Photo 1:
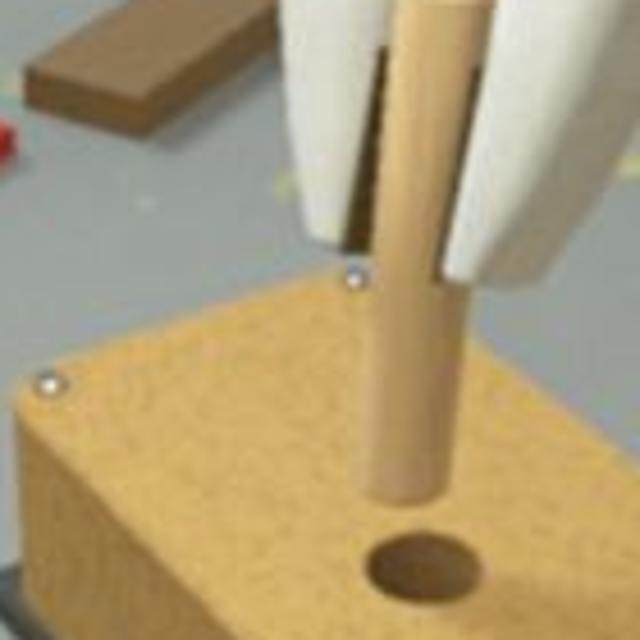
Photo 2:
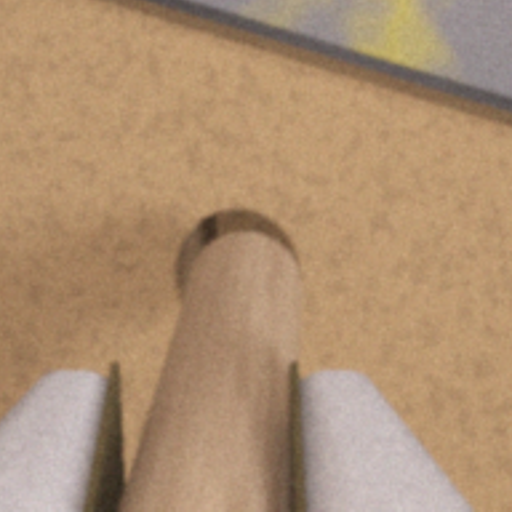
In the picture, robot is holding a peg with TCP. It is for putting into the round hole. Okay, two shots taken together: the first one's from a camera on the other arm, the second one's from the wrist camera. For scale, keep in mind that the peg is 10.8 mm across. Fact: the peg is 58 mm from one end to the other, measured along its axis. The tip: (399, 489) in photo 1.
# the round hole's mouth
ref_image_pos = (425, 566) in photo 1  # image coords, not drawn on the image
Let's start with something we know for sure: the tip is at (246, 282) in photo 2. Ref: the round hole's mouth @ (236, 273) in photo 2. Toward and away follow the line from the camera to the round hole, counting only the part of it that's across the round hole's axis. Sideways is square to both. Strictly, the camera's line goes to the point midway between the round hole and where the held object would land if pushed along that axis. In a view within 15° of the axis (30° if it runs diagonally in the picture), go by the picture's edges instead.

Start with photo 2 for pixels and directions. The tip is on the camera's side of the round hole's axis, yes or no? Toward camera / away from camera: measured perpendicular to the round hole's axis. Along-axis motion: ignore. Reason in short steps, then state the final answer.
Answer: Photo 2: tip at (246, 282), round hole at (236, 273)
Photo 1: tip at (399, 489), round hole at (425, 566)
Let g be the gap along the axis, d the offset away from photo 2's camera, and s the offset to the right in photo 2
s ≈ 1.3 mm
In photo 2 it looks 0.1 mm out along the axis: 0.28 g + 0.96 d - 0.02 s = 0.1
In photo 1 it looks 8.1 mm out along the axis: 0.8 g + 0.26 d + 0.55 s = 8.1
Solving: g = 10.2 mm, d = -2.8 mm
Answer: Yes
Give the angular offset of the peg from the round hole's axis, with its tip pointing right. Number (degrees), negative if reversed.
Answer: -7
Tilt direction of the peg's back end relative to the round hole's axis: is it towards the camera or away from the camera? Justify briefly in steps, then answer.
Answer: Tip at (246, 282)
30 mm back along its center line: (210, 486)
If it were straight, that would be at (187, 403)
The difference has a component of 61.3 px away from the camera
At about 15.68 px/mm, that's 61.3 / 15.68 = 3.9 mm
Its back end leans asin(3.9 / 30) = 7° that way, so its tip points towards the camera
Answer: Away
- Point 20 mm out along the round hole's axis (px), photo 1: (430, 415)
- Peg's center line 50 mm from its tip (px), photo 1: (444, 48)
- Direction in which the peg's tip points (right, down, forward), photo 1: [-0.08, 0.95, 0.31]
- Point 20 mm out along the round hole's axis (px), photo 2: (204, 333)
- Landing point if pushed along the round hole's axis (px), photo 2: (259, 256)
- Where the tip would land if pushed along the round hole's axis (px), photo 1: (397, 565)
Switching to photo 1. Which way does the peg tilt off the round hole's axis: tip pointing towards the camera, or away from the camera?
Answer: Towards
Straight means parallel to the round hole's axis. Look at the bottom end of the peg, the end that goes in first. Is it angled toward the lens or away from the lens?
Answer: toward
